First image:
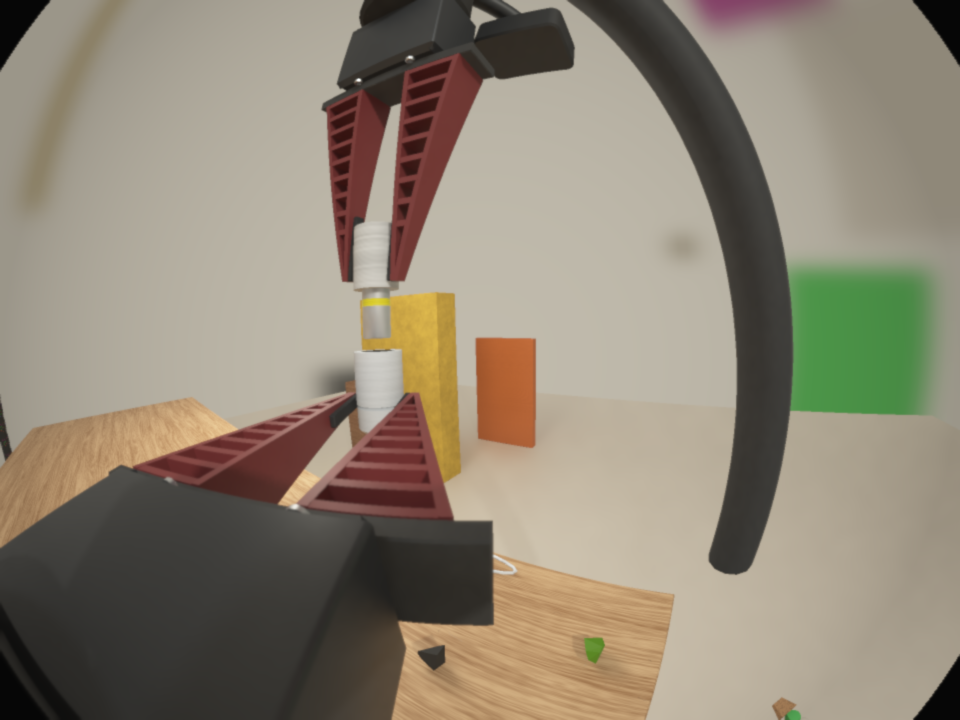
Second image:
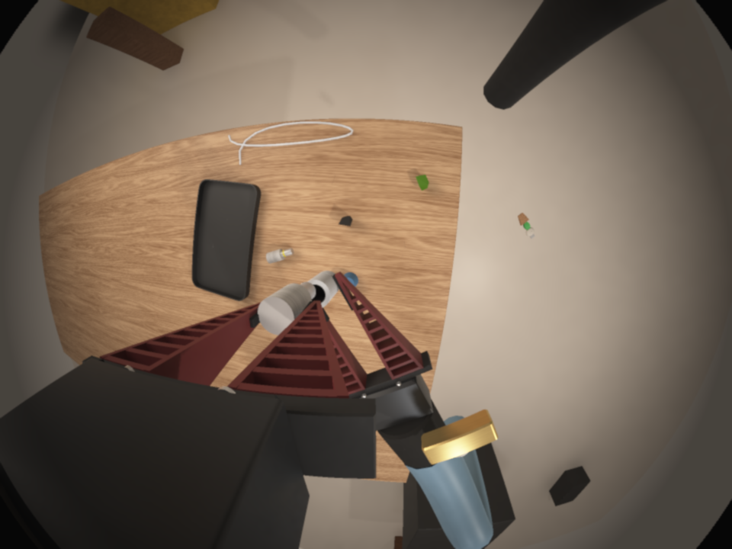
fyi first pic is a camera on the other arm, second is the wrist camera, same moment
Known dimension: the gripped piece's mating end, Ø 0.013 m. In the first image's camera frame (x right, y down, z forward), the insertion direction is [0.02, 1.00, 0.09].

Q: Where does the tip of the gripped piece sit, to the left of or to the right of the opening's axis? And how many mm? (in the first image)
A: Left, 0.1 mm
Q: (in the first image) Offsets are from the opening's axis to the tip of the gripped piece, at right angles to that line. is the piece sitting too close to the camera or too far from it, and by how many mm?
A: too far from the camera, 5.8 mm
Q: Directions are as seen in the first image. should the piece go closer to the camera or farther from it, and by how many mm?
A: closer to the camera, 5.8 mm
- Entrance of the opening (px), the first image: [377, 350]
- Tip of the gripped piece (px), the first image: [377, 338]
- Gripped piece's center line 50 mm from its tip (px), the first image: [376, 231]
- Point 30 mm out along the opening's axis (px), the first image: [376, 283]
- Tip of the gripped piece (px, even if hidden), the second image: [307, 290]
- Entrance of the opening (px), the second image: [315, 294]
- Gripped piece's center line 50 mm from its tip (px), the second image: [276, 315]
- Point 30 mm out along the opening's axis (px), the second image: [301, 307]
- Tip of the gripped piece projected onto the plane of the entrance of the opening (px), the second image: [309, 288]
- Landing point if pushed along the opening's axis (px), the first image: [377, 350]
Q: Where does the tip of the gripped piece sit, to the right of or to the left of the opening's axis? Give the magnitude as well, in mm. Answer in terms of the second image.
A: Left, 4.1 mm
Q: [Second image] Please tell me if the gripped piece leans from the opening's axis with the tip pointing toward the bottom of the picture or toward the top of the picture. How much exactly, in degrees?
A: 0.0°
